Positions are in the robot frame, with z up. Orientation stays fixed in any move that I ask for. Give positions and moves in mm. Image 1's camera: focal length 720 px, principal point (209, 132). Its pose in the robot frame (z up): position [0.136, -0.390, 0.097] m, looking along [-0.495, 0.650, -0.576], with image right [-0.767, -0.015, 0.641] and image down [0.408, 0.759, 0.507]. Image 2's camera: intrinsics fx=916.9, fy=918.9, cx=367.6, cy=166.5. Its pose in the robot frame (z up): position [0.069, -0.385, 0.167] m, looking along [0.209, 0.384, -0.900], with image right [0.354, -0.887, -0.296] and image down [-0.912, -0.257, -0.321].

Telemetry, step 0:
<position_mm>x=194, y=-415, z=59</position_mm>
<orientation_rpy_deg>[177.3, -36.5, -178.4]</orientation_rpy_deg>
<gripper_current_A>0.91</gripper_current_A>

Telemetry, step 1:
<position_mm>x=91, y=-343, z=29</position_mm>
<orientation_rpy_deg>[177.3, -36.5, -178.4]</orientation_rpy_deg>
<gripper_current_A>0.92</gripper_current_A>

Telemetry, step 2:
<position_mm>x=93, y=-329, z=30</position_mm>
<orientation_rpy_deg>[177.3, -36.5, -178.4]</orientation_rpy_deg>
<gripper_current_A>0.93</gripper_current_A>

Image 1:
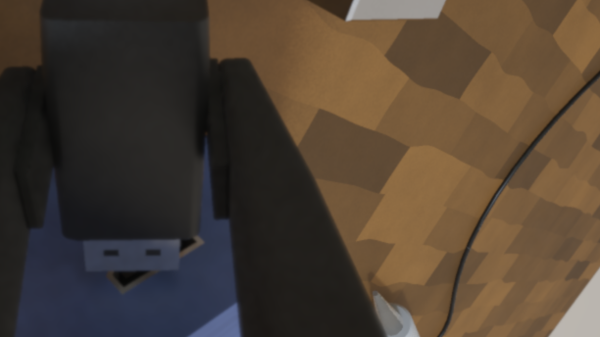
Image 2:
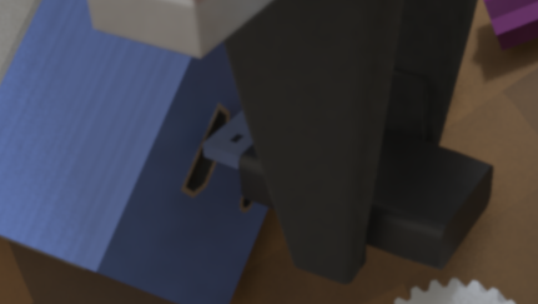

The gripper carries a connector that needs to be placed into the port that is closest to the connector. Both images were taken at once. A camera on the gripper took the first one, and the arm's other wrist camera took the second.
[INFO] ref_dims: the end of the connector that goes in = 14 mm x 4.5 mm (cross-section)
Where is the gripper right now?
x=93, y=-329, z=30
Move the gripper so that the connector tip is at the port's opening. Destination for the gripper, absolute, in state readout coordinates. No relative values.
x=89, y=-327, z=29
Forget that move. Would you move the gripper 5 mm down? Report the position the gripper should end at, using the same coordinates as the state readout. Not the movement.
x=93, y=-329, z=25
